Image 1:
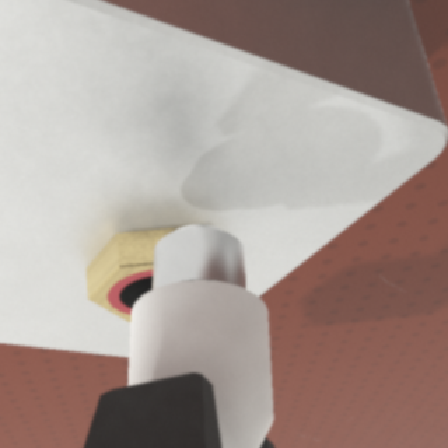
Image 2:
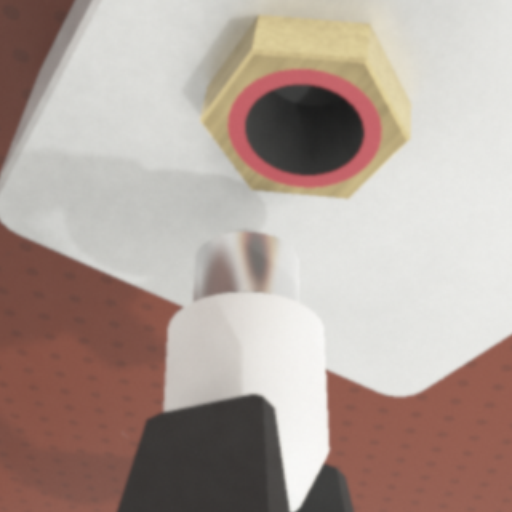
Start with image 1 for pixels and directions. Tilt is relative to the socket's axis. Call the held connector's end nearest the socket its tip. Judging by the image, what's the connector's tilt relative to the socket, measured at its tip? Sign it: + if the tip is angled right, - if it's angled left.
6°

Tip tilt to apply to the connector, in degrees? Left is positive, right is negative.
+6°

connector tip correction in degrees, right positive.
-6

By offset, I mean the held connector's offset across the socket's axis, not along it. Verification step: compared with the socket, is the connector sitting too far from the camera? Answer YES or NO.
NO

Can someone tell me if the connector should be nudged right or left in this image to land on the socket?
It should be nudged left.

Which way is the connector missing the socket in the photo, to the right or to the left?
It's missing it to the right.

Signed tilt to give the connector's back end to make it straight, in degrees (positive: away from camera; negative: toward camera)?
+5°
